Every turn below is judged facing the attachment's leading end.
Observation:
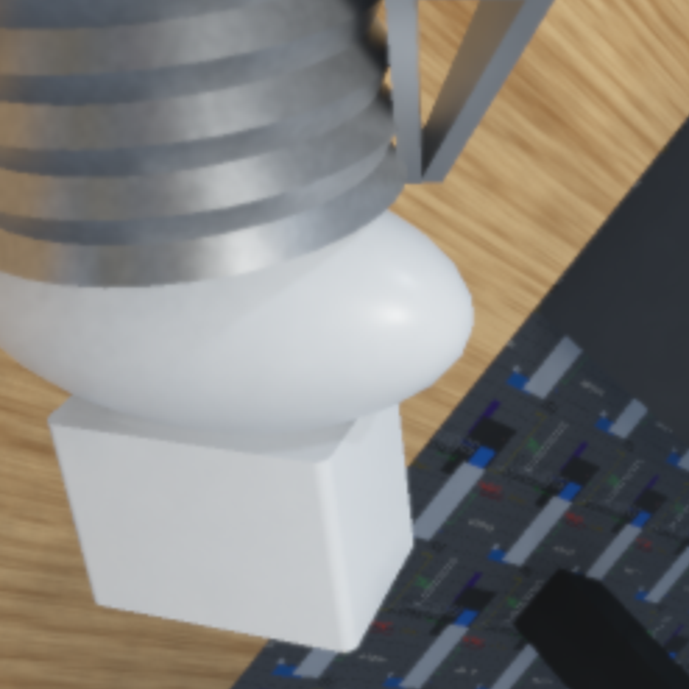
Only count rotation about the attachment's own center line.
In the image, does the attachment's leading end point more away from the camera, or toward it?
Away
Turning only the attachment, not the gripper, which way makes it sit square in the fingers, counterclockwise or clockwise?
Clockwise
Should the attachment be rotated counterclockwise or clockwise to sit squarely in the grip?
Clockwise
